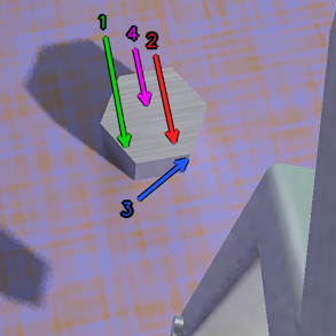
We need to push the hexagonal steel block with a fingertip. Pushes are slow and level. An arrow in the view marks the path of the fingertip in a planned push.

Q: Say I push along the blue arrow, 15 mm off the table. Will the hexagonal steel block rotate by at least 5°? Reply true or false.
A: true
